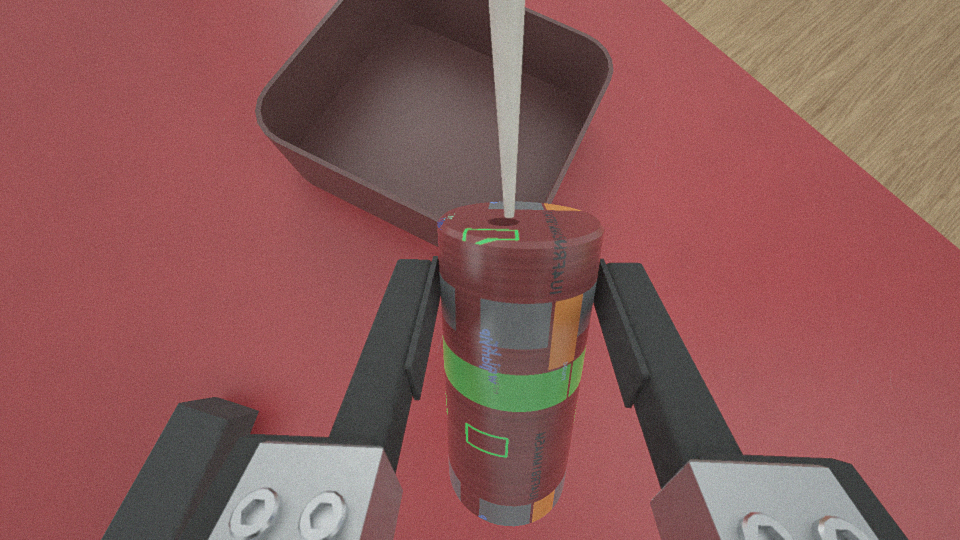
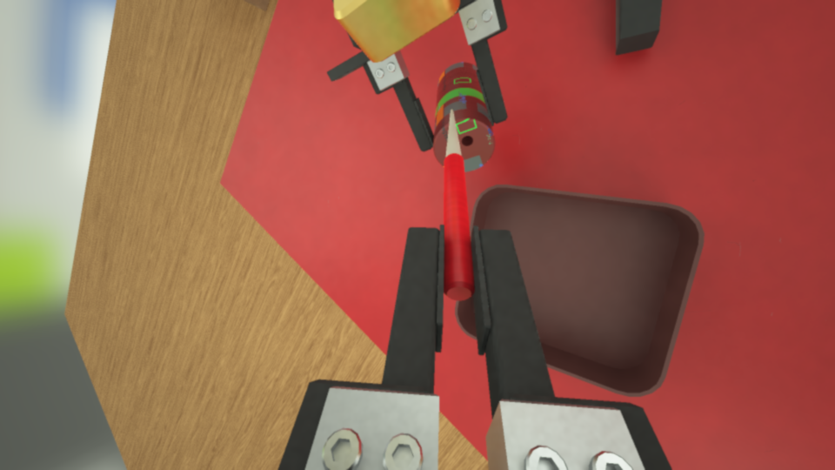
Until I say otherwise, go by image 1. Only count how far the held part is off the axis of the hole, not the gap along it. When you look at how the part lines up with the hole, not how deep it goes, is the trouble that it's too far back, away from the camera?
No
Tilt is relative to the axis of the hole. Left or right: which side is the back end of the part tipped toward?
Left
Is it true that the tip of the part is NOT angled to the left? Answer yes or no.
yes
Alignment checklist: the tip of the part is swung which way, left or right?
right
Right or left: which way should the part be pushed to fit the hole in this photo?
It should be pushed to the left.
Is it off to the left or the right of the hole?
right
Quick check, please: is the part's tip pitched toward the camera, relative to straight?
No
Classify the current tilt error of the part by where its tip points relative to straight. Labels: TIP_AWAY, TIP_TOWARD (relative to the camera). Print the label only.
TIP_AWAY
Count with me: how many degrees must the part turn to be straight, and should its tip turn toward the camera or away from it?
6 degrees, toward the camera.
